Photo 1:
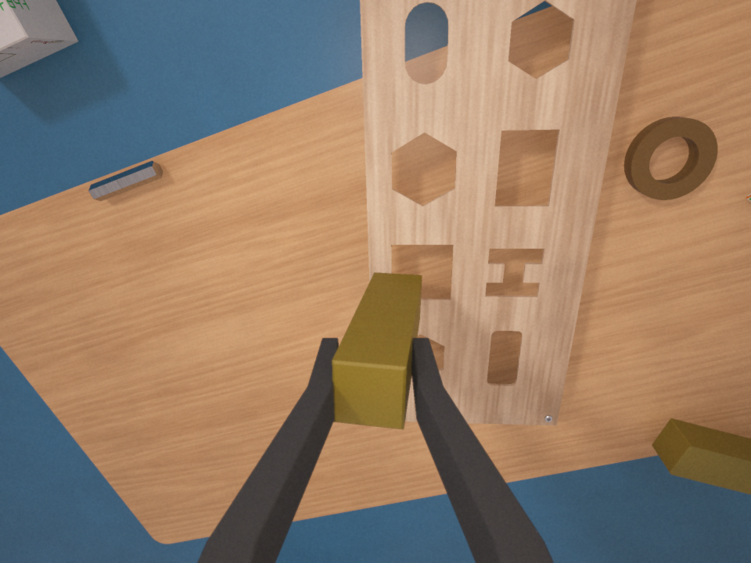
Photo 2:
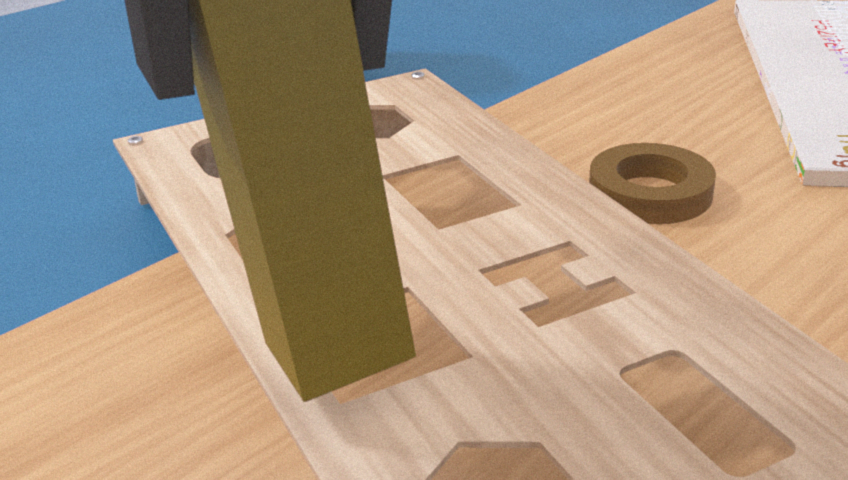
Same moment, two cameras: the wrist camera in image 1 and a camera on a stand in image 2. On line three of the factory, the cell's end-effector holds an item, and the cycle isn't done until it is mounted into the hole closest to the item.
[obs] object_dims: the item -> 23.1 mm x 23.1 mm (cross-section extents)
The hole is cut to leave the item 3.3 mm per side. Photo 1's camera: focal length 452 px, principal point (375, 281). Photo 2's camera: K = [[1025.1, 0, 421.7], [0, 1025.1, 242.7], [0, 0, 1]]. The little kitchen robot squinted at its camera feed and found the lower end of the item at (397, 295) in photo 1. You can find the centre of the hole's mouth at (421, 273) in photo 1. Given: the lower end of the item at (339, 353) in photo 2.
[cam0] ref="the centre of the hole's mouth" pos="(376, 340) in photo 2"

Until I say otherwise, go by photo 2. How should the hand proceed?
Tilt the item's rear end 6° to the right and 3° toward the viewer, pivoting on its tip. Shift the item 7.8 mm to the right and 12.5 mm away from the viewer. Then guide it straight in.
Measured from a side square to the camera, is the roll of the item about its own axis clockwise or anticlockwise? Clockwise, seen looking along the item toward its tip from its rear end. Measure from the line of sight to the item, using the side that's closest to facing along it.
anticlockwise
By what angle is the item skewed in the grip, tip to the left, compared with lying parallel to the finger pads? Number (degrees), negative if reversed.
-9
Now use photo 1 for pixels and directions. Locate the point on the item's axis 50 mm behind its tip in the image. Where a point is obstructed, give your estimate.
(383, 343)
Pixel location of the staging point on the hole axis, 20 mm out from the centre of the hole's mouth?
(422, 291)
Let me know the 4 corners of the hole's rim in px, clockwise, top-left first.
(391, 244), (453, 244), (450, 300), (391, 299)
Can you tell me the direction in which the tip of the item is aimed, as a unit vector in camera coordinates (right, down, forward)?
[0.15, -0.34, 0.93]
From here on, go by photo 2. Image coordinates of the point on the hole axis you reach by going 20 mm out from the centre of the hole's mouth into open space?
(371, 260)
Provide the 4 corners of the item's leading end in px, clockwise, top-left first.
(271, 347), (368, 309), (411, 359), (307, 401)
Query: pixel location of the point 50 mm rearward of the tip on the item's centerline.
(285, 117)
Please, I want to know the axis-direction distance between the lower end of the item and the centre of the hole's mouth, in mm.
7.2 mm
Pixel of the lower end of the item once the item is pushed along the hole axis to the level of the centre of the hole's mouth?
(342, 381)
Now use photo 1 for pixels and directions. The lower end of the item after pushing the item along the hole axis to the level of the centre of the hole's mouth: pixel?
(397, 288)
